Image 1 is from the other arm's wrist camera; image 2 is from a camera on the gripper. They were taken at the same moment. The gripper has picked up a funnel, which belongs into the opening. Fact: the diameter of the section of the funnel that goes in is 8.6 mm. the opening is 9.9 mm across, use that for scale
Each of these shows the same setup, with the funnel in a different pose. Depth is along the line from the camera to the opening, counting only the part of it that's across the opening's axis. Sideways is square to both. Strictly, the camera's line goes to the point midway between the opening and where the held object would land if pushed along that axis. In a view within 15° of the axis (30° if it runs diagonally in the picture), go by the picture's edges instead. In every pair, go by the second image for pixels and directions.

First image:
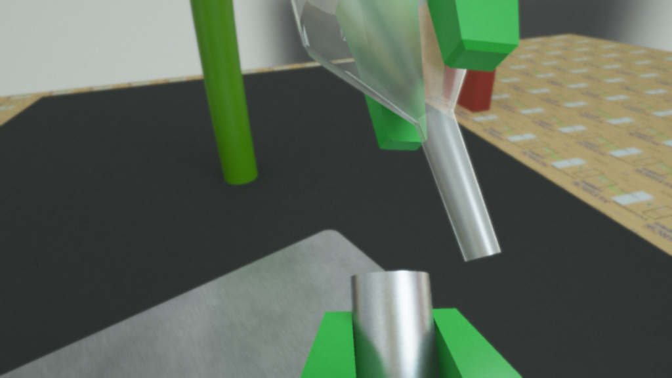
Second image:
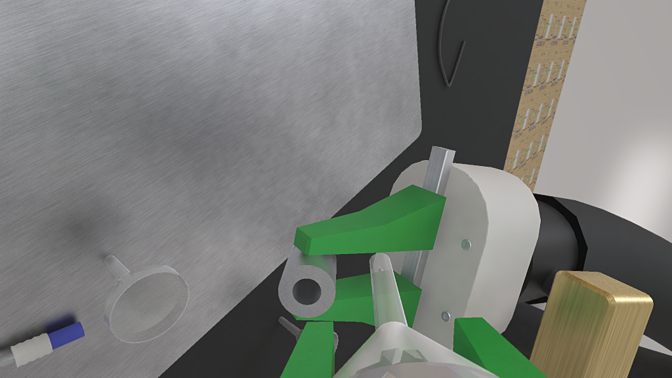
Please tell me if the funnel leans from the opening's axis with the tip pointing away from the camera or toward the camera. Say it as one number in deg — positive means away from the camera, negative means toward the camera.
-13
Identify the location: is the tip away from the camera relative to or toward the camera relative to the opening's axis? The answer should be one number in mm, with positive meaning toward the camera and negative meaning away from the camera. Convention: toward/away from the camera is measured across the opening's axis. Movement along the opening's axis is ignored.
11.2
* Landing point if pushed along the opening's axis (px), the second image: (379, 260)

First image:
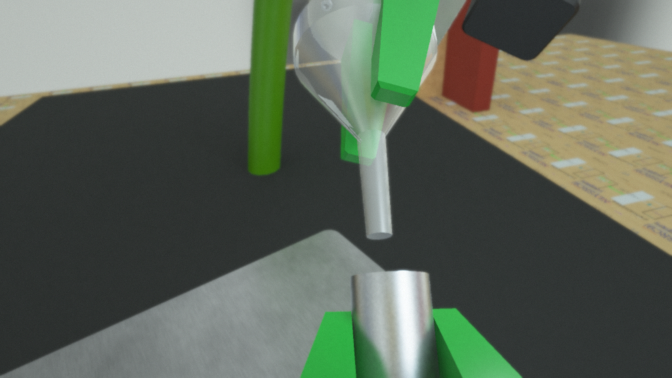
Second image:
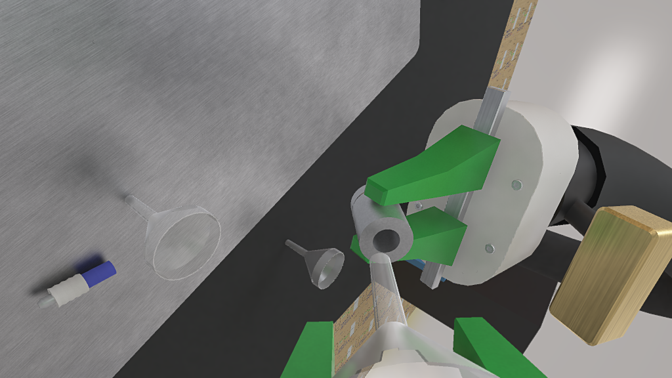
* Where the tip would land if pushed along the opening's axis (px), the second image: (374, 242)

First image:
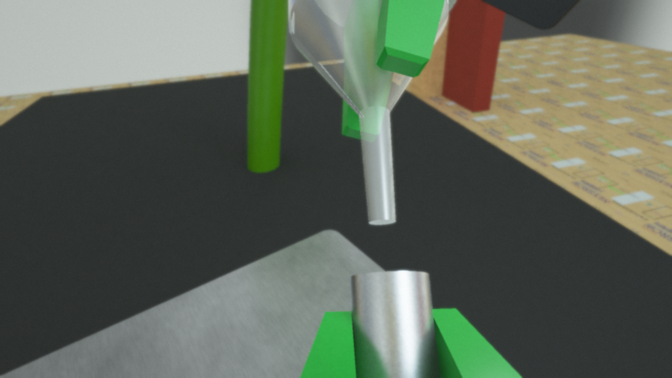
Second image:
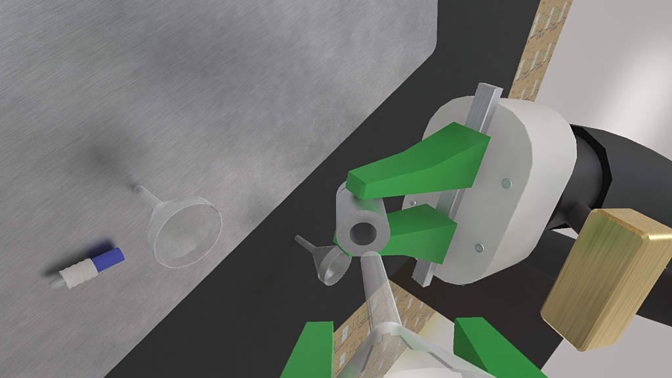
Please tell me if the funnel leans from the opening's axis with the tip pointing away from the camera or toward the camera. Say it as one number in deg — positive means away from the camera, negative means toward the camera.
-2
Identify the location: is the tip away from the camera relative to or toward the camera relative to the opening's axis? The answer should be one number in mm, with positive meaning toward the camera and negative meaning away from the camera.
-1.6
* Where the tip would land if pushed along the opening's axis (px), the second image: (367, 237)

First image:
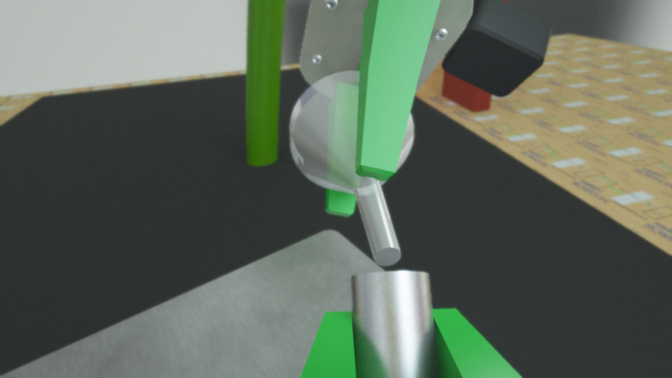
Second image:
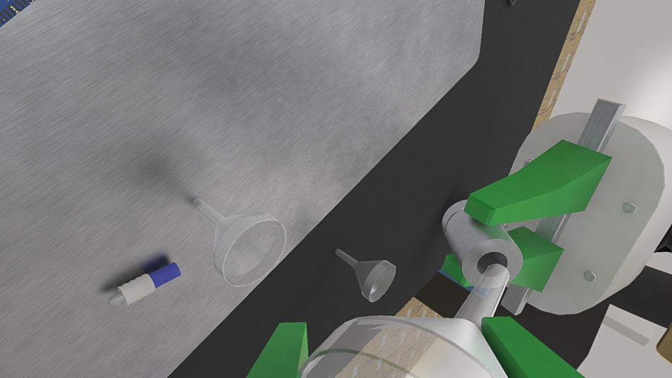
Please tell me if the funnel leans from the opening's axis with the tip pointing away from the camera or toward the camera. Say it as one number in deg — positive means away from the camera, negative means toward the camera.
21
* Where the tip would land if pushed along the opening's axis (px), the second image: (492, 264)

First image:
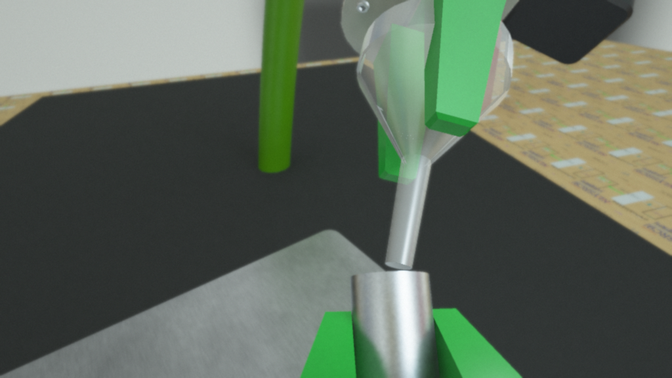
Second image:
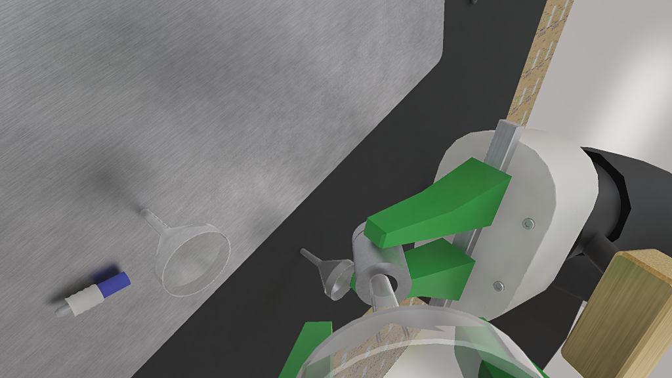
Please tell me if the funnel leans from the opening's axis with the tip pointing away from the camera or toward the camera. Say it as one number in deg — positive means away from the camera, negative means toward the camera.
15
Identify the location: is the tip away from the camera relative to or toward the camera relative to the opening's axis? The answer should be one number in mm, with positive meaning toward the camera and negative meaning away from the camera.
3.6
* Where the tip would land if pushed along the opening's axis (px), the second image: (378, 278)

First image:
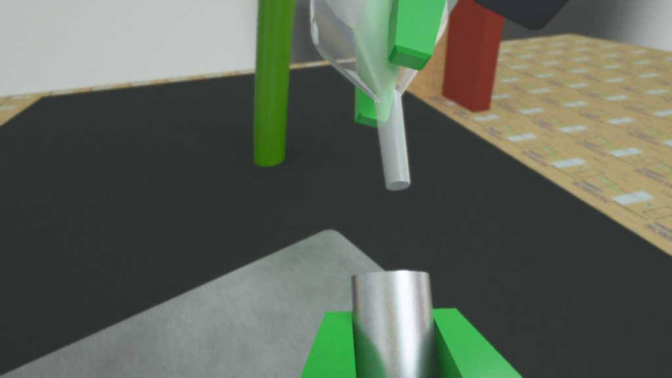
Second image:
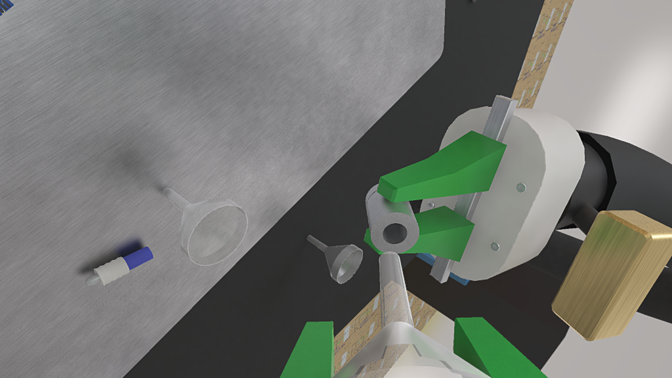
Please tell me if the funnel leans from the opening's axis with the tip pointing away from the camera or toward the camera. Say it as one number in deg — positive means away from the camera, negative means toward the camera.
0
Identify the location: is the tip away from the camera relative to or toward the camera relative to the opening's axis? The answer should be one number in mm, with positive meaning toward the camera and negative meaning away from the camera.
8.0
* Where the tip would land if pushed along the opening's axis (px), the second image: (380, 219)
